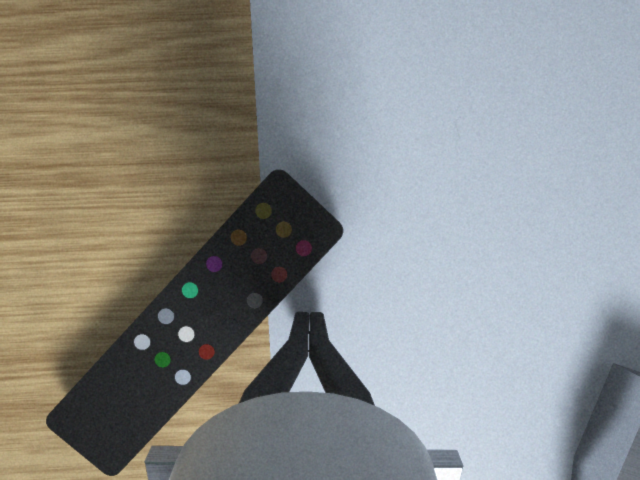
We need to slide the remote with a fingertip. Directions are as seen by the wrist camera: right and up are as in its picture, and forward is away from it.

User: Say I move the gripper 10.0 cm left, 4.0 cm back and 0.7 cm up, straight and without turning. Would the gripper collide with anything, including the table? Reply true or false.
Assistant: true

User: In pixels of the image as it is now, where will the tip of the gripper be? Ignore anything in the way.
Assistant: (39, 326)

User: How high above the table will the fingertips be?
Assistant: 4.1 cm
